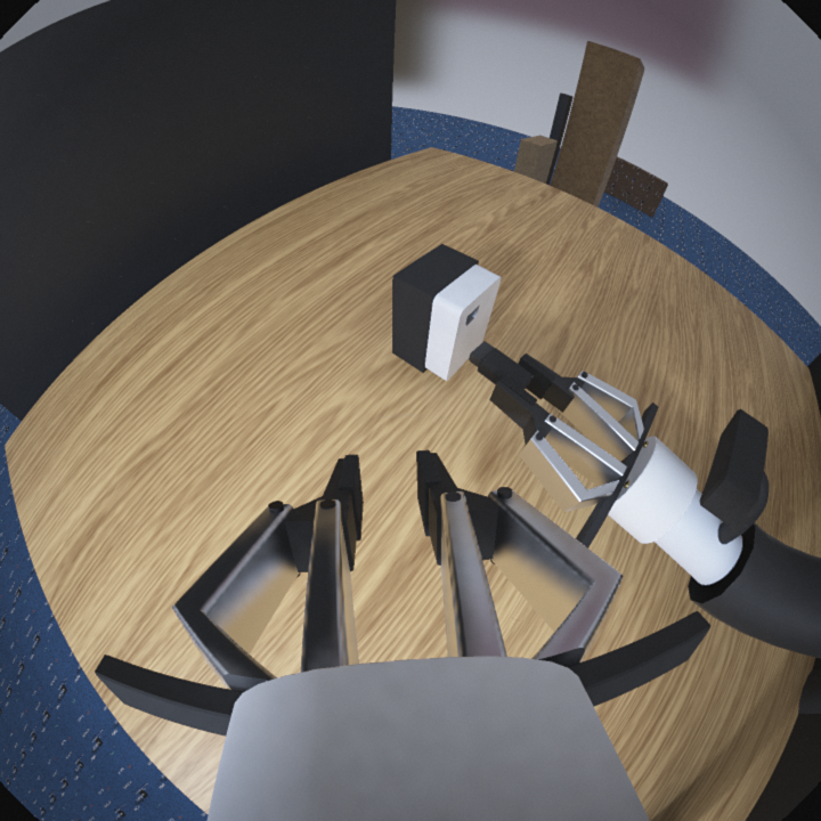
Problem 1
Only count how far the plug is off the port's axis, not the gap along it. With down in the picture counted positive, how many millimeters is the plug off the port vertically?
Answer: 20 mm
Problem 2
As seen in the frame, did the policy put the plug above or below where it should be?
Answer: Below
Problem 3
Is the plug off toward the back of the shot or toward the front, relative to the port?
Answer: Toward the front
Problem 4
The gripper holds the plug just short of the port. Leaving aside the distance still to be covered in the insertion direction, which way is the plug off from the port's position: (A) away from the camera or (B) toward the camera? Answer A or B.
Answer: B
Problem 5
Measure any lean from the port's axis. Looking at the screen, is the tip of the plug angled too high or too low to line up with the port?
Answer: Too high
